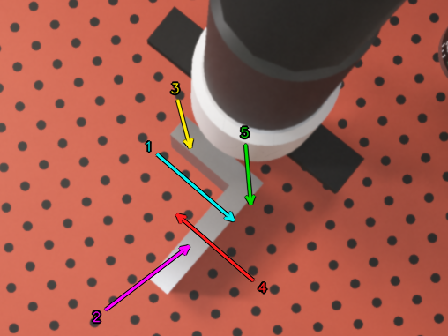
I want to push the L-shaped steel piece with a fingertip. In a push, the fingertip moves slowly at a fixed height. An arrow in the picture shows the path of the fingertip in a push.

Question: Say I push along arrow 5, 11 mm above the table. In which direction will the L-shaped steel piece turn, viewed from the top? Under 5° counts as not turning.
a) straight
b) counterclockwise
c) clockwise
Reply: c
